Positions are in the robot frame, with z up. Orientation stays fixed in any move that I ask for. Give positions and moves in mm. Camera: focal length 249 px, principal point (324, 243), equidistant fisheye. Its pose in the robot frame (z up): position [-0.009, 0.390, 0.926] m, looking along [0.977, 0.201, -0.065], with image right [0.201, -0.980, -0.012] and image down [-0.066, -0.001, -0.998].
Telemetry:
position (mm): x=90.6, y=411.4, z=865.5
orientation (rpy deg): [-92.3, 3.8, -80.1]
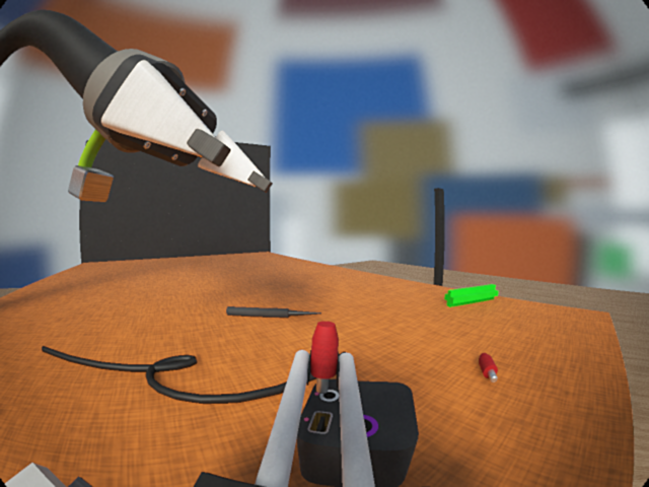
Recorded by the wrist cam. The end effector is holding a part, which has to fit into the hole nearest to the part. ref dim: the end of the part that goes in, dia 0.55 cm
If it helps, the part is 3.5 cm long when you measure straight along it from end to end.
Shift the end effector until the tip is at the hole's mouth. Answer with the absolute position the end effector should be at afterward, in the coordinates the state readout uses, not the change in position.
x=89.6, y=407.8, z=864.2
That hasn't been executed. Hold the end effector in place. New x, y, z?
x=90.6, y=411.4, z=865.5
